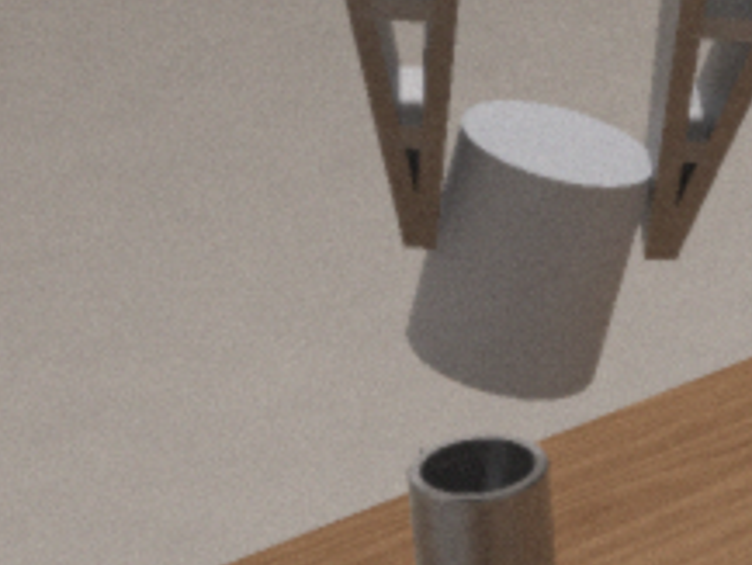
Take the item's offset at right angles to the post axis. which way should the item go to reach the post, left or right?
left
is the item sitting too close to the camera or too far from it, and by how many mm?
too close to the camera, 1.7 mm
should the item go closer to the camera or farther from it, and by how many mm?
farther from the camera, 1.7 mm
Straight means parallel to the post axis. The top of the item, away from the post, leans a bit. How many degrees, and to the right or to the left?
18° to the right
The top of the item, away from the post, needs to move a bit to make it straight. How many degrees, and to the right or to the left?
18° to the left
